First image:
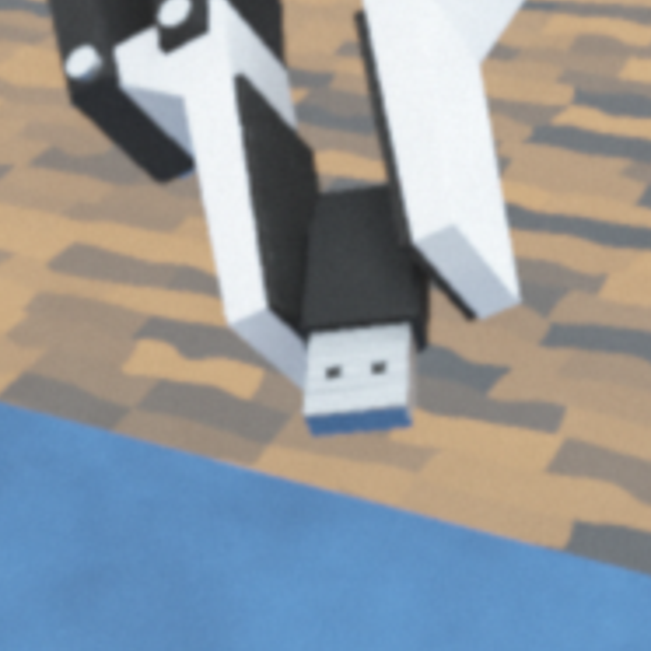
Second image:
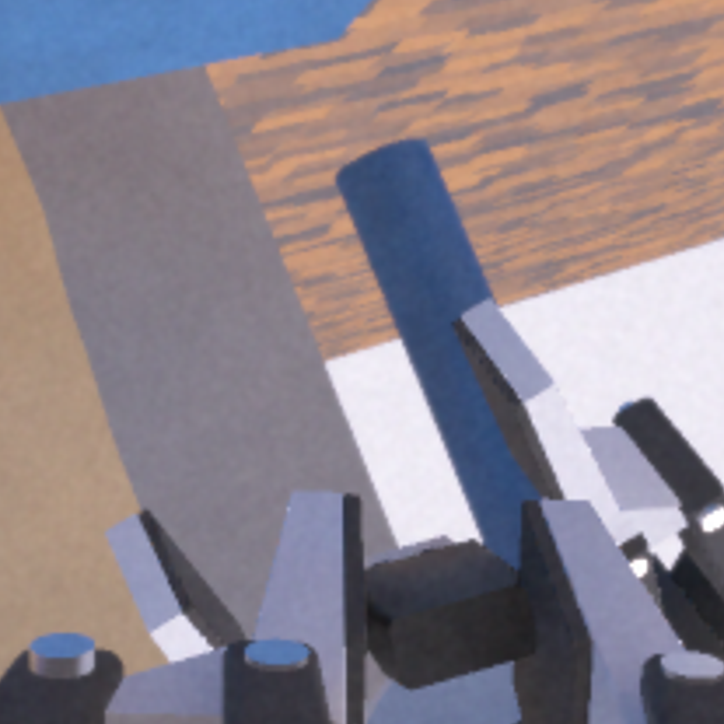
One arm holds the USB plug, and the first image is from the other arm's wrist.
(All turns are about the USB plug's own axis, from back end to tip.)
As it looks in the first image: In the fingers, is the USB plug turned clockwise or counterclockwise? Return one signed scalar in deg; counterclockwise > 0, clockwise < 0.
-16

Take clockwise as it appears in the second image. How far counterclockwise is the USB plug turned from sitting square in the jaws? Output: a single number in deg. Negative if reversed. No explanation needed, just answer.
16

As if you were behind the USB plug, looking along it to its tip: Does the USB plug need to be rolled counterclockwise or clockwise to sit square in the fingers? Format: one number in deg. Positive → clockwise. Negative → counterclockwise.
16
